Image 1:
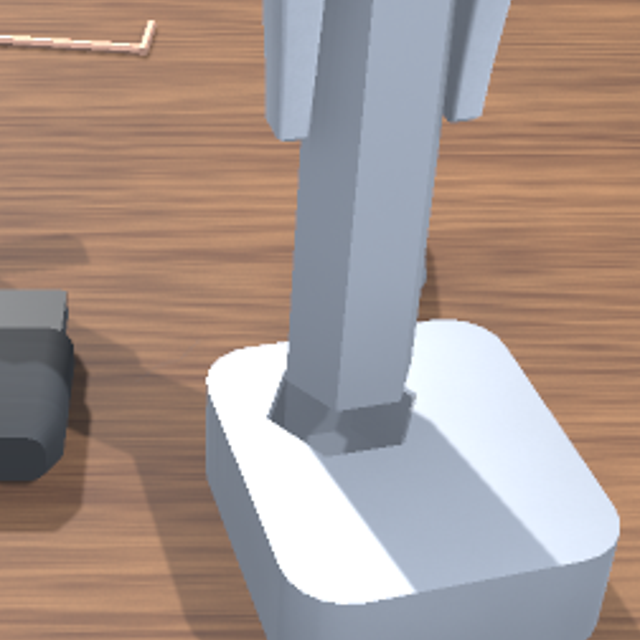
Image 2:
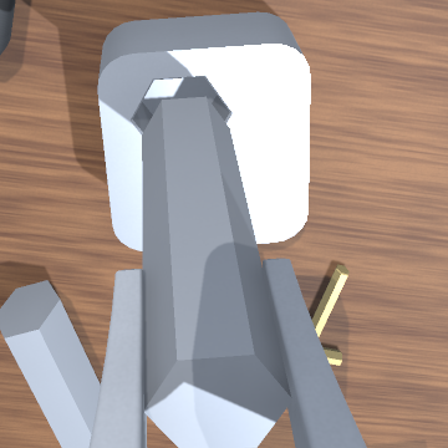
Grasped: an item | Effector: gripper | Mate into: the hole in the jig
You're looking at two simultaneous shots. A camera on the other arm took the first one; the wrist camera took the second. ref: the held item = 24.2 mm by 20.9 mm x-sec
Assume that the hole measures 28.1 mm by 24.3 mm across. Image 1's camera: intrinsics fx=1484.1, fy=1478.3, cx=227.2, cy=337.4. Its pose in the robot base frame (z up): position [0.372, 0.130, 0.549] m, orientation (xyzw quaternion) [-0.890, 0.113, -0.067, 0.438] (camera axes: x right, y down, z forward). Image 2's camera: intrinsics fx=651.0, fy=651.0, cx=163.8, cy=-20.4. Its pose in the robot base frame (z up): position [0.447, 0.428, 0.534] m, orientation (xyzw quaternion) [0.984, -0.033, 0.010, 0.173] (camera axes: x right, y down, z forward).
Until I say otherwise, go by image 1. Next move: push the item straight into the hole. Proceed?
Yes. It's lined up and straight, so guide it straight in.
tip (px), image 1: [349, 370]
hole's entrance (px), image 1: [342, 405]
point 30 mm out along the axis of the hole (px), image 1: [354, 273]
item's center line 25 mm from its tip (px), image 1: [360, 257]
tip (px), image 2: [186, 131]
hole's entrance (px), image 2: [181, 116]
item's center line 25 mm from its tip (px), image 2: [192, 190]
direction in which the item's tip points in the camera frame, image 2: [-0.03, -0.34, 0.94]
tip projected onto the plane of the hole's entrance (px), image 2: [184, 115]
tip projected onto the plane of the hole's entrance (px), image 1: [346, 404]

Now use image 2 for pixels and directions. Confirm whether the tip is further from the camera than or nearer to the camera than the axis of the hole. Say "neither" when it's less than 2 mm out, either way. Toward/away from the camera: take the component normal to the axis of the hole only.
neither
